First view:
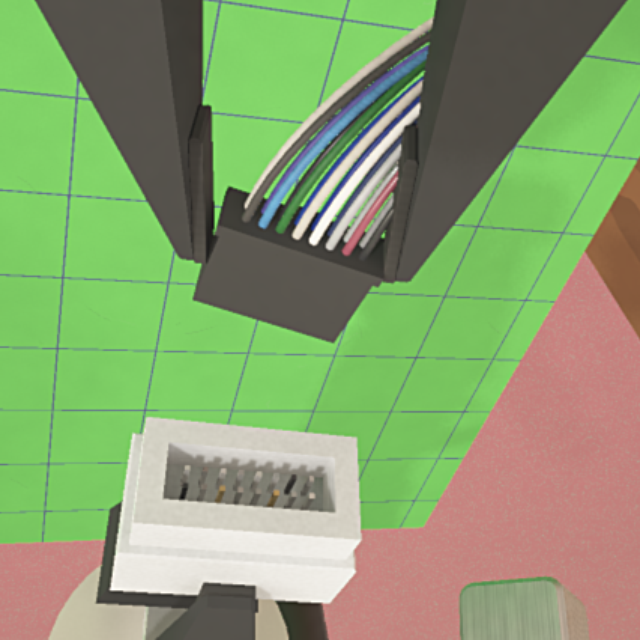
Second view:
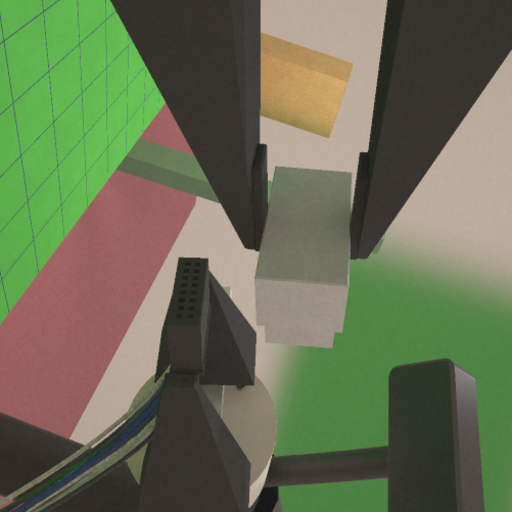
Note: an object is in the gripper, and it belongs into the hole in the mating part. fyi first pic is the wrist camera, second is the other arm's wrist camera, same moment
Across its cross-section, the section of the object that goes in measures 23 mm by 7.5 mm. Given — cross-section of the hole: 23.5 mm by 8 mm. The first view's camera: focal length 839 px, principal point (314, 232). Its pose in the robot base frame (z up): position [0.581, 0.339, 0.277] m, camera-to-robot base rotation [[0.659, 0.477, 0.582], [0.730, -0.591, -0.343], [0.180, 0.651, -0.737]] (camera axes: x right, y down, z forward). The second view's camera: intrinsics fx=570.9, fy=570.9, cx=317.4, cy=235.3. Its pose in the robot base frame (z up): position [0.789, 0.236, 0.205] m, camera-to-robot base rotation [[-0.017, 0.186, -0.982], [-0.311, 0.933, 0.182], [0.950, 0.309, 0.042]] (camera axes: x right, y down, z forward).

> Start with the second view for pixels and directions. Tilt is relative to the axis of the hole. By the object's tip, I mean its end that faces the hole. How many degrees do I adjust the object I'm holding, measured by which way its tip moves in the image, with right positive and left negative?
-4°

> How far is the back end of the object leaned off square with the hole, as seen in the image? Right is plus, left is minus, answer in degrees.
-4°

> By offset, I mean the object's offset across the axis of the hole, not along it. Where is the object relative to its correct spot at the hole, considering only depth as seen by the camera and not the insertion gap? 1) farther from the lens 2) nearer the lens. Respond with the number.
1

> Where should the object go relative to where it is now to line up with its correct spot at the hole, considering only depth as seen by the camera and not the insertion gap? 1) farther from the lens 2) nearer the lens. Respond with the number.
2

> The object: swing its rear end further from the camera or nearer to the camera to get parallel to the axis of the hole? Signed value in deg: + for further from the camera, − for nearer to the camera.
6

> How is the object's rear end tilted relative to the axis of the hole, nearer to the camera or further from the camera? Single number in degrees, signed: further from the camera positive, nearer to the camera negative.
-6

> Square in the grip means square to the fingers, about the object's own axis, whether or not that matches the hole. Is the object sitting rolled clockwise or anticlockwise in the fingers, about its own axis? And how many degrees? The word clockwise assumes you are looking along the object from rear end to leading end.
1° clockwise

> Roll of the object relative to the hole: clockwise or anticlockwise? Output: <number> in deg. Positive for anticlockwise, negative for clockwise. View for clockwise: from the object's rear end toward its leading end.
-7
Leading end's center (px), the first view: (266, 304)
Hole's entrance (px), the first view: (252, 477)
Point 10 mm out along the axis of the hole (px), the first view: (265, 446)
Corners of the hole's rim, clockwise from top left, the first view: (168, 442), (334, 457), (336, 513), (162, 499)
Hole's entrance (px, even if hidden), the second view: (304, 291)
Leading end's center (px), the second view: (188, 288)
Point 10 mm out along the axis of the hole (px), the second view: (303, 315)
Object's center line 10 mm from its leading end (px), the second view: (190, 317)
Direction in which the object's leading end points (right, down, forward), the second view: [0.10, -0.77, -0.63]
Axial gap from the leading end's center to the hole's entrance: 1.6 mm
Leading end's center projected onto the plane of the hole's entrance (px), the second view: (188, 284)
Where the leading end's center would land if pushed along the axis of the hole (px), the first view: (265, 310)

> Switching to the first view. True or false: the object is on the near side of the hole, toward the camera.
False

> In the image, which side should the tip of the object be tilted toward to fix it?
Right
